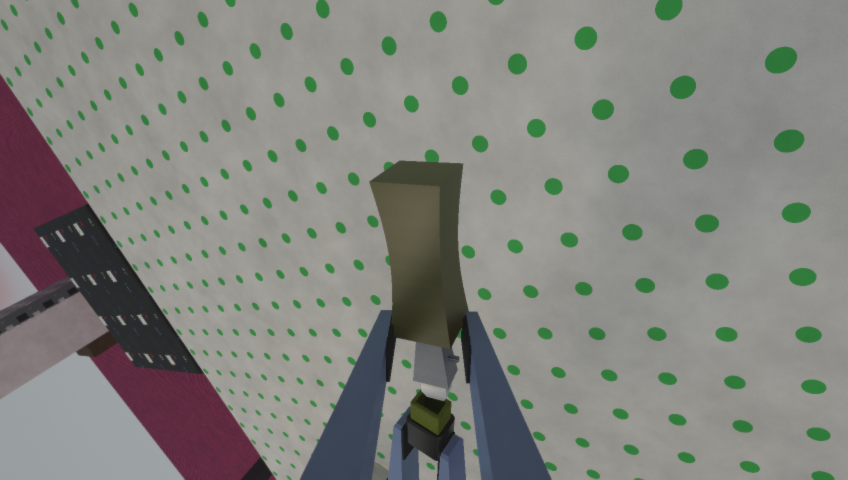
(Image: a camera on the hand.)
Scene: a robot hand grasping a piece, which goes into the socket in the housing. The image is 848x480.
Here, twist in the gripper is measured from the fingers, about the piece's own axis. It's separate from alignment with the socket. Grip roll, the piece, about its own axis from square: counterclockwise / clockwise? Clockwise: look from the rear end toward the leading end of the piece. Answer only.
clockwise

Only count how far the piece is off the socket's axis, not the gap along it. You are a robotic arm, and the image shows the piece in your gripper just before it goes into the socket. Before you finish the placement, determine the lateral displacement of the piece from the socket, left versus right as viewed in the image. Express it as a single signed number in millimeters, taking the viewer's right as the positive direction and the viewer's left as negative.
+2.0 mm

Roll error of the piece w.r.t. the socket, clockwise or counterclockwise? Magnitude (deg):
counterclockwise, 12 degrees

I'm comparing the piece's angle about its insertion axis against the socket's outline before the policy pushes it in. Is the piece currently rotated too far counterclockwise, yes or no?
Yes.

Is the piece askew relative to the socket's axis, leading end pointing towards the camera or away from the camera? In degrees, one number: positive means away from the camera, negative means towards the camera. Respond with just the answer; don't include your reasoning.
-10

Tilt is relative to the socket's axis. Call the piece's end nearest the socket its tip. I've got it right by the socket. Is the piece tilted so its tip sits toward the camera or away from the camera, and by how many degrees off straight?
Tip toward the camera, 10°

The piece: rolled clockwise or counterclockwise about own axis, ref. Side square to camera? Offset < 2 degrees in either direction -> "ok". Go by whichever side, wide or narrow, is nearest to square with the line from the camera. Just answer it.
clockwise

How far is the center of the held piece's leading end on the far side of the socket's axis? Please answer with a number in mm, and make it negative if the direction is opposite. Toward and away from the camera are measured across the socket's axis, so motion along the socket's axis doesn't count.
-5.7

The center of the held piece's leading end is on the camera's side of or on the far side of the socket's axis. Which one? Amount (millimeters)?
camera's side, 5.7 mm

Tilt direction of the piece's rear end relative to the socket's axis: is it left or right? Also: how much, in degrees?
left, 5 degrees
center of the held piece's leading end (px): (437, 394)
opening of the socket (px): (430, 401)
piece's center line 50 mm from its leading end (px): (424, 252)
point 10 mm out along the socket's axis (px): (431, 383)
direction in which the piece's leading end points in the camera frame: [0.08, 0.89, 0.45]
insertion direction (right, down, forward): [0.00, 0.80, 0.60]

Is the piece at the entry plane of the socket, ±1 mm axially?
no
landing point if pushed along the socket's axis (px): (436, 417)
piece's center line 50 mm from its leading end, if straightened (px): (441, 271)
